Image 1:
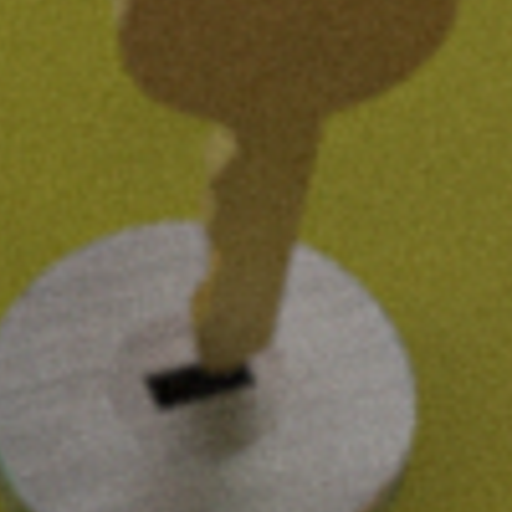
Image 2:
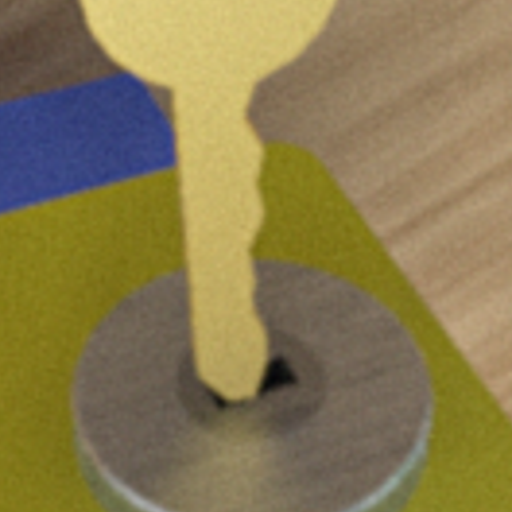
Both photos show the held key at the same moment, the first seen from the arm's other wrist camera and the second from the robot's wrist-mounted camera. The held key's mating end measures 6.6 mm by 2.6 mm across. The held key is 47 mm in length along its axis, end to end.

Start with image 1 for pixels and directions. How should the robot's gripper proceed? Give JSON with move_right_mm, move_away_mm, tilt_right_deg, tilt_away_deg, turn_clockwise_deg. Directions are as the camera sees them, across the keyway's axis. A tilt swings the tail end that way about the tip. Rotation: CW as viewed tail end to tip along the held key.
{"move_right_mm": -1.0, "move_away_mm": -1.6, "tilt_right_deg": -3, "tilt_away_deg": 8, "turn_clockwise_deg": -12}
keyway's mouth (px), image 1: (200, 381)
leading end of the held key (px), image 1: (216, 354)
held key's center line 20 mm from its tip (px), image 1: (248, 190)
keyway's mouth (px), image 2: (251, 381)
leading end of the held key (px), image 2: (239, 388)
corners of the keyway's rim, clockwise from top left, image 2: (203, 380), (283, 355), (299, 382), (218, 409)
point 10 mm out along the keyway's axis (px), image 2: (252, 295)
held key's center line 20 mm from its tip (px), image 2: (224, 182)
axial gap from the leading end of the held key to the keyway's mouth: 1.1 mm
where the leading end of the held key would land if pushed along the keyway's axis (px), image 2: (238, 396)
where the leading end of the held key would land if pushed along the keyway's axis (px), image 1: (216, 363)
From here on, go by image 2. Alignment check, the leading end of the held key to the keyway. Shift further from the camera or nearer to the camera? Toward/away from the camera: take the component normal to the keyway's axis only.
further
